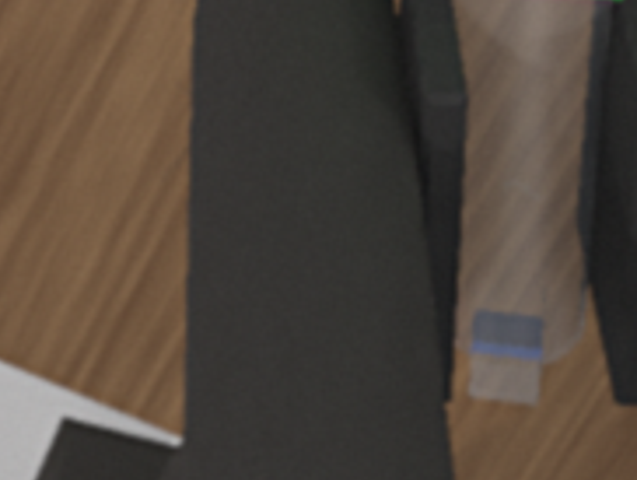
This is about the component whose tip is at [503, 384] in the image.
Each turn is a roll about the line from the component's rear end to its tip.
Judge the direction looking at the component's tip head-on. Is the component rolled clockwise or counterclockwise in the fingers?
counterclockwise
